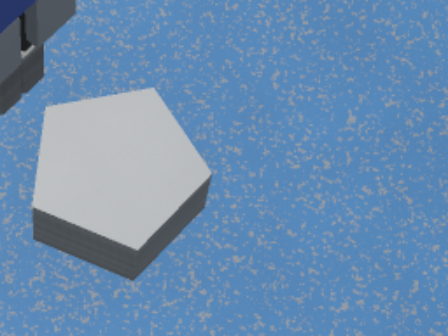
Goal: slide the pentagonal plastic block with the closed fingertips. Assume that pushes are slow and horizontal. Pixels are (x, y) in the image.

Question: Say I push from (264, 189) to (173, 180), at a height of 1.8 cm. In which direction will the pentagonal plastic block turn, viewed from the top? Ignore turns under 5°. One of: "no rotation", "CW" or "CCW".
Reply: no rotation
